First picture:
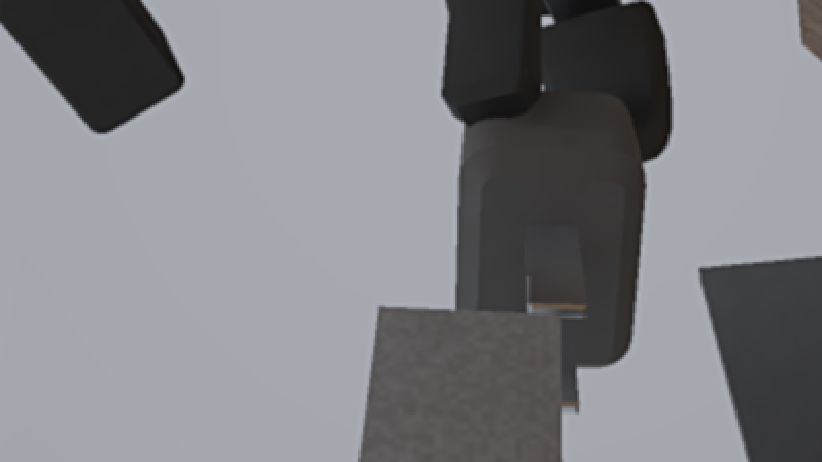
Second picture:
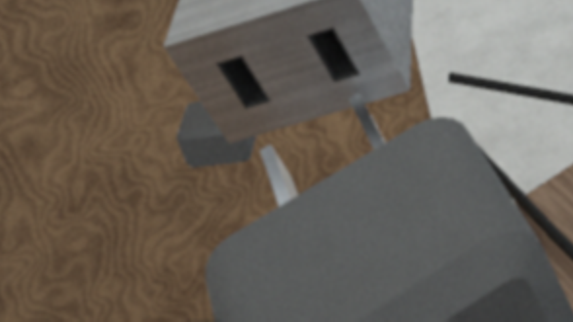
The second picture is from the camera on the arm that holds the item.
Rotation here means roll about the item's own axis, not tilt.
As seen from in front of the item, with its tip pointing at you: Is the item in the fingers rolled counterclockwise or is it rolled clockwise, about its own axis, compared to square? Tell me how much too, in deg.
25 degrees clockwise
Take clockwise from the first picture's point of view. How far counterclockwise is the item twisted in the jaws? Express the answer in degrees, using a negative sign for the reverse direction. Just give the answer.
-25
